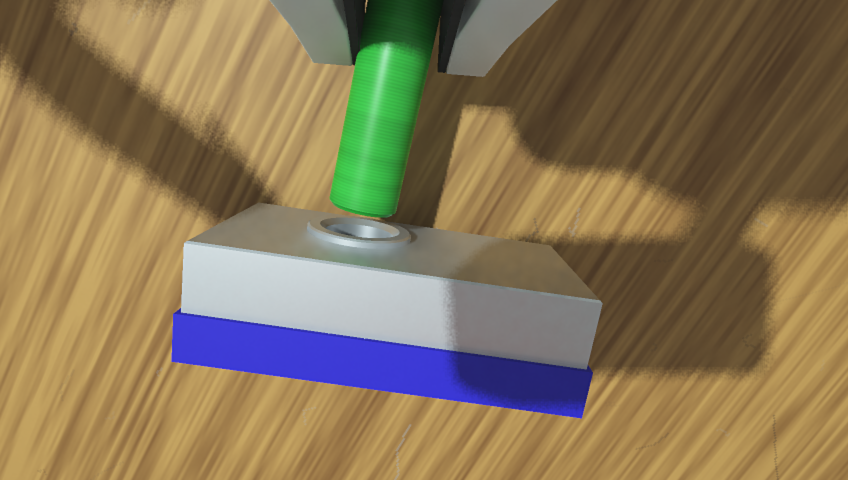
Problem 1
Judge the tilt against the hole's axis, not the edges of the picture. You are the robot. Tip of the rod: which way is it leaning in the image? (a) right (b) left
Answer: b
